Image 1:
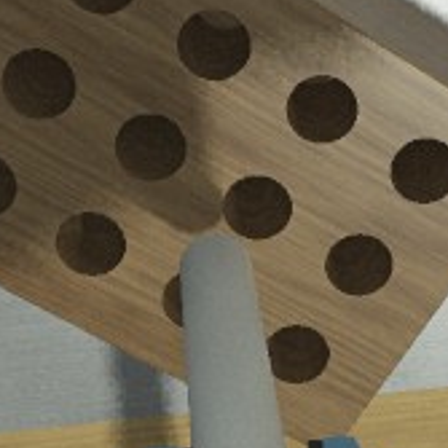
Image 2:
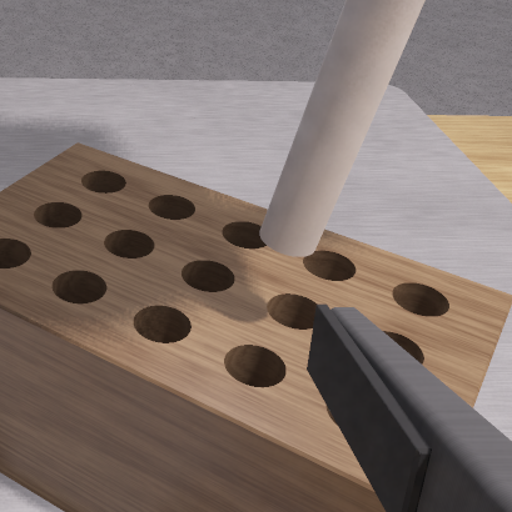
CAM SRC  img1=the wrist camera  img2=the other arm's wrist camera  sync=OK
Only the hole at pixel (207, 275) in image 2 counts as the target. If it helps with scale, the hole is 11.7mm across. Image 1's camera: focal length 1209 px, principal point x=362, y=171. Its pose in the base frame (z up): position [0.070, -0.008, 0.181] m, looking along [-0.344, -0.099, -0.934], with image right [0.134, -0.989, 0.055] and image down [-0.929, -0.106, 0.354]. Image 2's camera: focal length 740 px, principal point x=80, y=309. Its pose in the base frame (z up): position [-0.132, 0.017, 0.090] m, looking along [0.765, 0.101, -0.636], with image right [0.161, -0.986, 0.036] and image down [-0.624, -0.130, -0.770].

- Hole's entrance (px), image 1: x=150, y=147
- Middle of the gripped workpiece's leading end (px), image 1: x=215, y=266
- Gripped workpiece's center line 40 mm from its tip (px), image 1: x=233, y=409
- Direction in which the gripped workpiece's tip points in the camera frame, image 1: [-0.17, -0.37, 0.92]
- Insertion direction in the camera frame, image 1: [-0.06, -0.35, 0.93]
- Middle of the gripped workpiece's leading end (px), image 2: x=287, y=239
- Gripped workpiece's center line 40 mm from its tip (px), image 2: x=372, y=29
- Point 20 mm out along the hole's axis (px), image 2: x=222, y=196
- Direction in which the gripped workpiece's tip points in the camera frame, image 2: [-0.15, 0.75, 0.65]
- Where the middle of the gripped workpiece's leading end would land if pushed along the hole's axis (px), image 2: x=268, y=315
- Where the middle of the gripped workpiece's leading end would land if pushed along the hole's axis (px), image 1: x=221, y=218
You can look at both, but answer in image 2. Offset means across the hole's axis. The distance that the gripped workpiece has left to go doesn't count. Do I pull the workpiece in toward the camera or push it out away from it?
Push it out away from the camera, 9.4 mm.
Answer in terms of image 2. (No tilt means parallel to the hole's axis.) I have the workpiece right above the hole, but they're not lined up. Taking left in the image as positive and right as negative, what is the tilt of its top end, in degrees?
-6°
